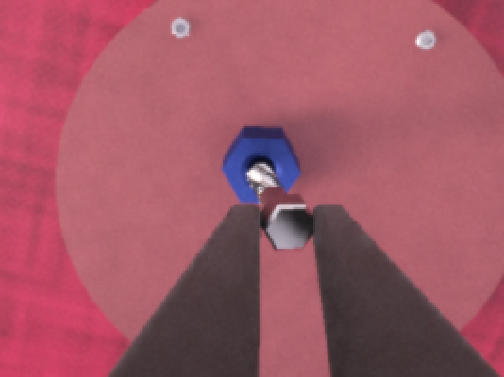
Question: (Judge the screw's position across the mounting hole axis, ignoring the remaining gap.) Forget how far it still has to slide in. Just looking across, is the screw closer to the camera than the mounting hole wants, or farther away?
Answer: closer
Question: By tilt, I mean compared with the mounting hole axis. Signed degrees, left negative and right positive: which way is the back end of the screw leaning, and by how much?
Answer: +12°
